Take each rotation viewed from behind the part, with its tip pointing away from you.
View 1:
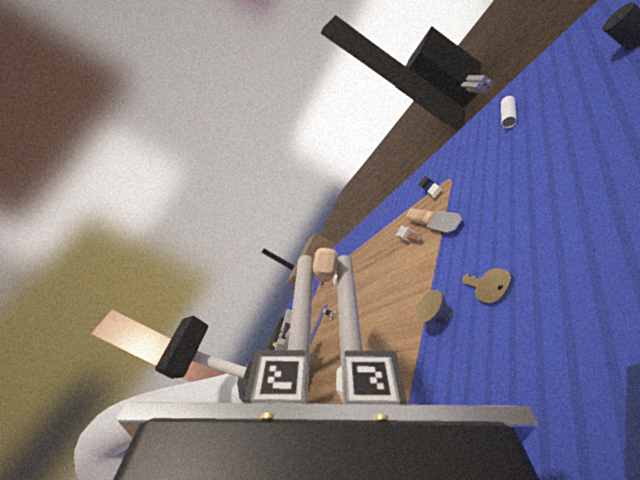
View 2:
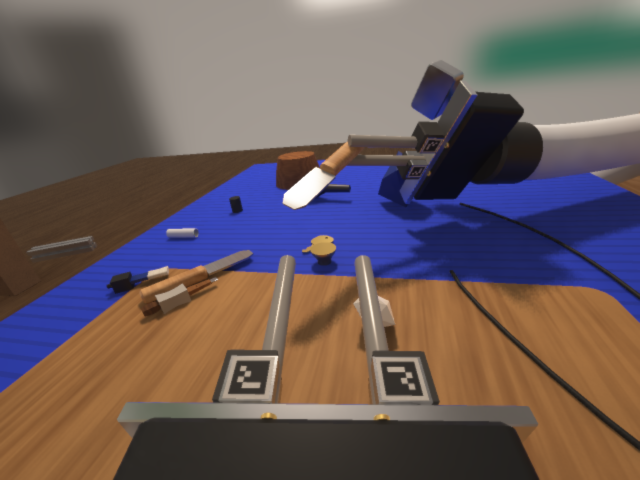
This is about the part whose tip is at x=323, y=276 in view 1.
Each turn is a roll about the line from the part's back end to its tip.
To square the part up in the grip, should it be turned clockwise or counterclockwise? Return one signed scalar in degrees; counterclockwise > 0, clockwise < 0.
8

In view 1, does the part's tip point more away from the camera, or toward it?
away

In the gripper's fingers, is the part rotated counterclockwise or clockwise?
clockwise
